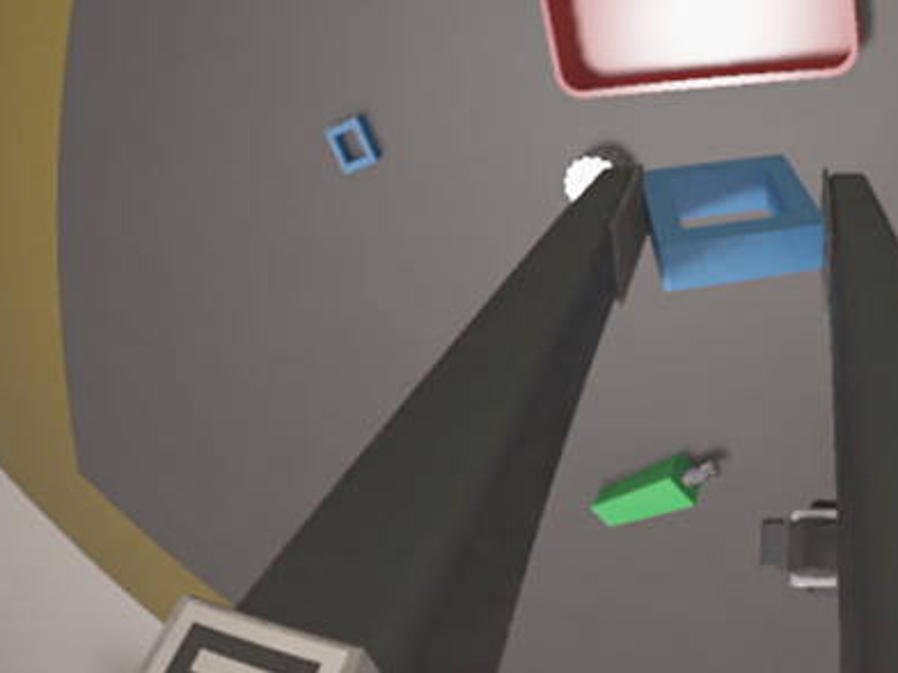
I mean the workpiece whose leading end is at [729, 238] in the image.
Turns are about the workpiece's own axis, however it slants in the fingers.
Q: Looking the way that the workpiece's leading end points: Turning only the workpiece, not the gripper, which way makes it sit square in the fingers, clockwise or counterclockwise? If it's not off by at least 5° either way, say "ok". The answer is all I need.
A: clockwise
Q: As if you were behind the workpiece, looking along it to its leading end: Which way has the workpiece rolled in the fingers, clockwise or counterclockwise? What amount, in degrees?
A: counterclockwise, 16.8°
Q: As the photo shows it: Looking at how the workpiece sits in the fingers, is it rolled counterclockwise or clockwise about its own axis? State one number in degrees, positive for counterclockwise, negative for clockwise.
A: 16.8
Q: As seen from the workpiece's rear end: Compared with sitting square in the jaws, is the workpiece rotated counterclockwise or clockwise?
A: counterclockwise
